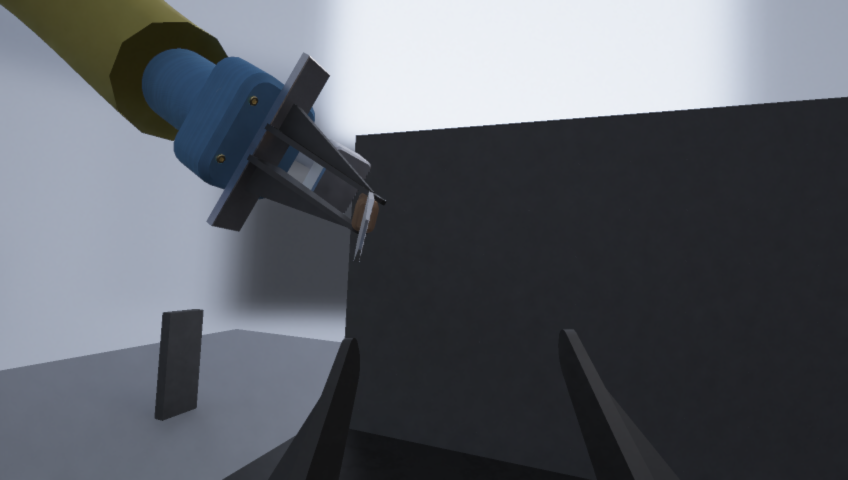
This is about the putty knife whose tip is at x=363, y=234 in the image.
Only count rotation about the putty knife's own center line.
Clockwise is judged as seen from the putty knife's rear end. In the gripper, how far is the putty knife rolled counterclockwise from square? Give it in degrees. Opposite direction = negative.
-17
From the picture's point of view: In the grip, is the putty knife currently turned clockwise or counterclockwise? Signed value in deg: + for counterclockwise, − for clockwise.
17
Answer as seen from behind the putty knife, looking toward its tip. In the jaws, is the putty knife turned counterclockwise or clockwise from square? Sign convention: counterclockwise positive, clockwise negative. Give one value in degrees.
-17
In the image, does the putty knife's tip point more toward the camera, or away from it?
Toward
